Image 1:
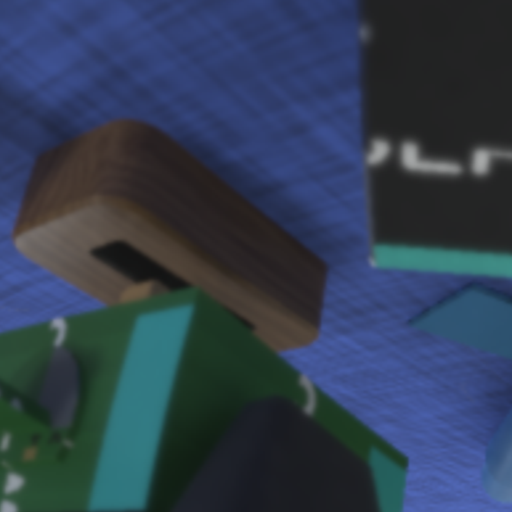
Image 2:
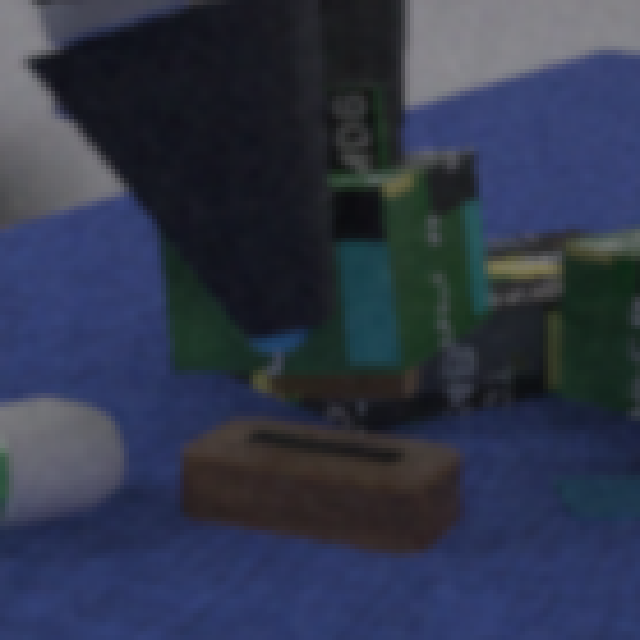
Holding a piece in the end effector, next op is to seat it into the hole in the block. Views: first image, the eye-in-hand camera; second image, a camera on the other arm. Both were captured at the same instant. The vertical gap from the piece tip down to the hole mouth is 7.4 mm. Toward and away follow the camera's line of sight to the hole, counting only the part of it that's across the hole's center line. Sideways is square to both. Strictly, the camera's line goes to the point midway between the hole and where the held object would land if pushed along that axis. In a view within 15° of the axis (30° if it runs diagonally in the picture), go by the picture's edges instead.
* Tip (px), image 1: [205, 336]
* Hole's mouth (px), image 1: [176, 292]
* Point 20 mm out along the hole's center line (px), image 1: [152, 440]
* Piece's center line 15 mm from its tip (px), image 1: [178, 449]
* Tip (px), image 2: [342, 393]
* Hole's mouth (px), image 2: [324, 446]
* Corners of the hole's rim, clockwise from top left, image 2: [244, 440], [261, 430], [406, 452], [391, 463]
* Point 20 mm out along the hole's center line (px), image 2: [325, 332]
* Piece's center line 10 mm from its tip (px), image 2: [336, 337]
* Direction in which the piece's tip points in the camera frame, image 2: [0.10, 0.99, 0.05]
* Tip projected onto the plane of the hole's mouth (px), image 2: [342, 434]
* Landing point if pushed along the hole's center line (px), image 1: [215, 281]
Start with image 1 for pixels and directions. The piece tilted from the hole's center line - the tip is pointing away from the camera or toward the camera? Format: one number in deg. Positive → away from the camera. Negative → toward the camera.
3
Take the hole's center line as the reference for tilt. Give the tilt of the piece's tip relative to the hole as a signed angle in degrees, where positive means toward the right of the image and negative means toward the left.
+6°
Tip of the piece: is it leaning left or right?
Right.
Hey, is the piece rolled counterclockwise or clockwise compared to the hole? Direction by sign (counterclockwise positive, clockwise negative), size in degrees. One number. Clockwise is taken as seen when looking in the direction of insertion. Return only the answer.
-2
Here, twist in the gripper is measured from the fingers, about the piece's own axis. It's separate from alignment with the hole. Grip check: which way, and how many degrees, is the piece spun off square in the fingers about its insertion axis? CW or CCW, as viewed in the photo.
CW 13°
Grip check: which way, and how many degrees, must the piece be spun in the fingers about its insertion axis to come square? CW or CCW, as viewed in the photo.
CCW 13°
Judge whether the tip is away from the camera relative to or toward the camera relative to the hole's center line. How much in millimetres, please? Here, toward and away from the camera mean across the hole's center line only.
5.6 mm toward
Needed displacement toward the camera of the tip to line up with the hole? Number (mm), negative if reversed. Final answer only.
-5.6
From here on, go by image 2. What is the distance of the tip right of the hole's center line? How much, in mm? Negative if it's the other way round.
3.1
